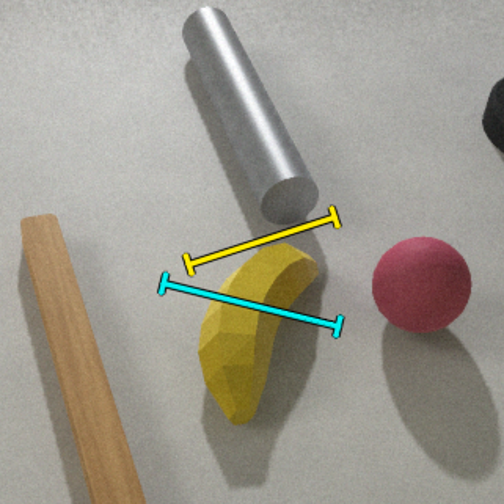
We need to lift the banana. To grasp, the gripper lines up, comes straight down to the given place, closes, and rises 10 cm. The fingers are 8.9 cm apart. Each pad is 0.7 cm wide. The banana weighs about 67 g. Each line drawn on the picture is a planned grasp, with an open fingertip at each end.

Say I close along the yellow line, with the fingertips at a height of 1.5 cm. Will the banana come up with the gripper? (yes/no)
no
